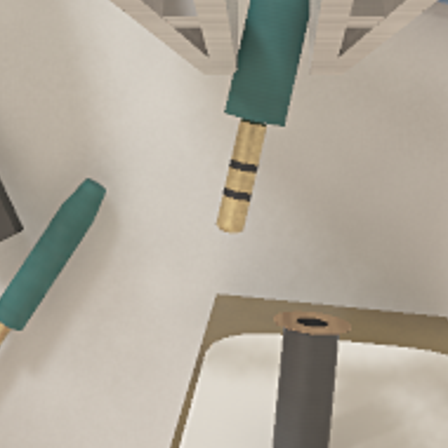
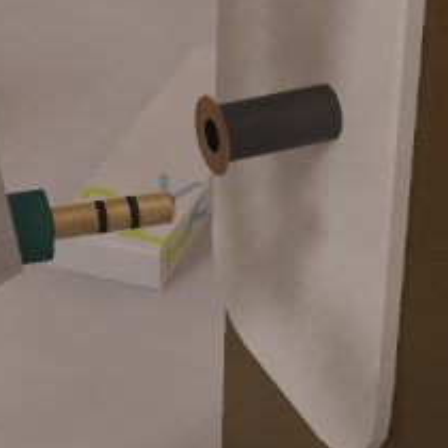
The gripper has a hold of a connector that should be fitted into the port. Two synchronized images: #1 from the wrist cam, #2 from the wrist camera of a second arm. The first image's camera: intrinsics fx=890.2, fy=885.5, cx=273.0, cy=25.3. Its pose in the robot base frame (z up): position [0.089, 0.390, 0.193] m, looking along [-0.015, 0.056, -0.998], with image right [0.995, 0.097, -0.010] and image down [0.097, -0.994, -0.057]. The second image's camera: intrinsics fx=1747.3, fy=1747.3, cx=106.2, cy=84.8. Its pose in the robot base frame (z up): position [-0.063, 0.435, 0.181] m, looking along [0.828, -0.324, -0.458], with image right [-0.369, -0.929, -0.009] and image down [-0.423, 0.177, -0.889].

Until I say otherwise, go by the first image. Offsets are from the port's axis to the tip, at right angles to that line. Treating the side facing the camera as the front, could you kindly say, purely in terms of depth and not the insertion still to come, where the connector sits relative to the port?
Behind it
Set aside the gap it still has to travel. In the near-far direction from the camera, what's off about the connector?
It's too far from the camera.
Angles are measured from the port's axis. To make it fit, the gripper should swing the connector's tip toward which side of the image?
Right
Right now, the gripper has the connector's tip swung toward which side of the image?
Left
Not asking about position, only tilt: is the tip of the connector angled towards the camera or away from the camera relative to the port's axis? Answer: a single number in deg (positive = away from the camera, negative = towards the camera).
0
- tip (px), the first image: x=228, y=231
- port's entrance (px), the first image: x=312, y=322
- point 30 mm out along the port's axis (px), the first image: x=335, y=75
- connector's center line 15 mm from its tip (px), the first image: x=256, y=111
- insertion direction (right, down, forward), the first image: [-0.10, 0.99, -0.06]
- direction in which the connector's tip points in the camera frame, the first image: [-0.22, 0.97, -0.05]
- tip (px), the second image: x=173, y=206
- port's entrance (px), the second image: x=212, y=135
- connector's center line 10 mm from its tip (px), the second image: x=83, y=219
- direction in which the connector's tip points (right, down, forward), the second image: [0.97, -0.12, 0.22]
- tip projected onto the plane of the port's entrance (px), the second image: x=254, y=189
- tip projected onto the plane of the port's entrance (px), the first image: x=220, y=311
